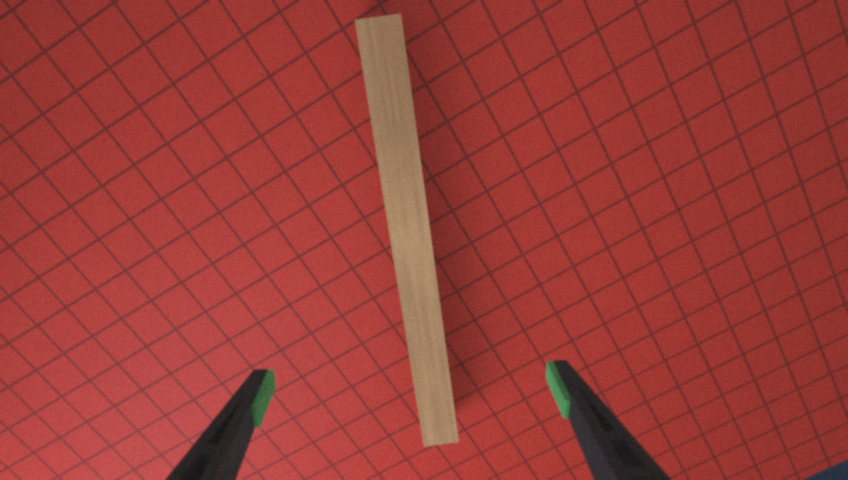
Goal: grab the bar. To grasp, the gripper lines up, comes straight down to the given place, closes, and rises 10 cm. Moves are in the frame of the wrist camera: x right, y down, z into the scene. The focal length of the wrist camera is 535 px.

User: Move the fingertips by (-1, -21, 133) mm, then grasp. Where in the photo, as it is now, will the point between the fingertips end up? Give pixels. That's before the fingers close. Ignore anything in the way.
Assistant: (415, 263)

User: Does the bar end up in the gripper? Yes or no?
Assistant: No

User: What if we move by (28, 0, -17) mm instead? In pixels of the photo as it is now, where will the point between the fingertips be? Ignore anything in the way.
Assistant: (544, 393)

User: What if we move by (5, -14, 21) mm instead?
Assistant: (431, 303)

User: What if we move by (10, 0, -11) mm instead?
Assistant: (454, 386)

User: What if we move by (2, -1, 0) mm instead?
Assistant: (421, 368)

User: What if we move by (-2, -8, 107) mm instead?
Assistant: (412, 294)

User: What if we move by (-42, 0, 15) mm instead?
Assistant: (257, 359)

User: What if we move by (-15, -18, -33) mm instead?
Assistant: (323, 320)

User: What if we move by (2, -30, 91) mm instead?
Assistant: (422, 245)
